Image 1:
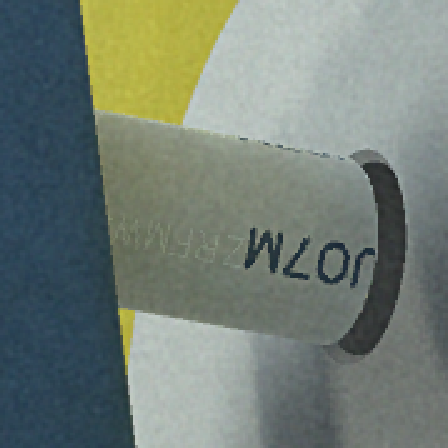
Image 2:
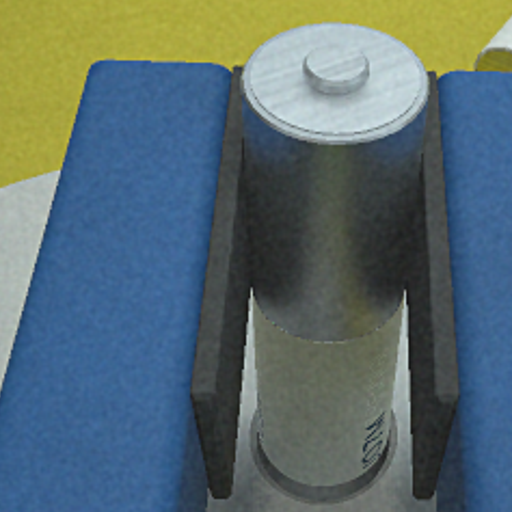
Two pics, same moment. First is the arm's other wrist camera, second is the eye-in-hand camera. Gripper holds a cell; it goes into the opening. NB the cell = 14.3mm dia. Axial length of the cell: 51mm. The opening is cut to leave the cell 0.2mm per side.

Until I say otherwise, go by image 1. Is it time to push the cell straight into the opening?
Yes. It's lined up and straight, so slide it straight in.
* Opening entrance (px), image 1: [352, 254]
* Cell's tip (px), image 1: [337, 250]
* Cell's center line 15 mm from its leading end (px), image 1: [148, 215]
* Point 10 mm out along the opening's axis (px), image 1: [227, 232]
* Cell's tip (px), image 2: [324, 425]
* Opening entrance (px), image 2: [323, 432]
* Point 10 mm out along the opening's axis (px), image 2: [325, 382]
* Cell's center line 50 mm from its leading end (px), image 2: [335, 75]
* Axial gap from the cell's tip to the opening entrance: 1.2 mm
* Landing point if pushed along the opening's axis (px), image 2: [323, 431]
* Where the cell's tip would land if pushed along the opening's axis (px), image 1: [352, 253]
